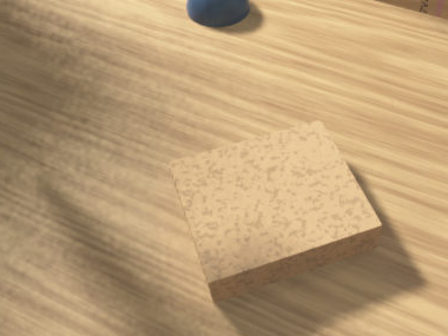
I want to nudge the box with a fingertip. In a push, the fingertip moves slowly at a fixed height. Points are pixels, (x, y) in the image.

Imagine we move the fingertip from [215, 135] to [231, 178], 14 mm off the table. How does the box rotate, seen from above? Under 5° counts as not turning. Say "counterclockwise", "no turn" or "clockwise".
counterclockwise
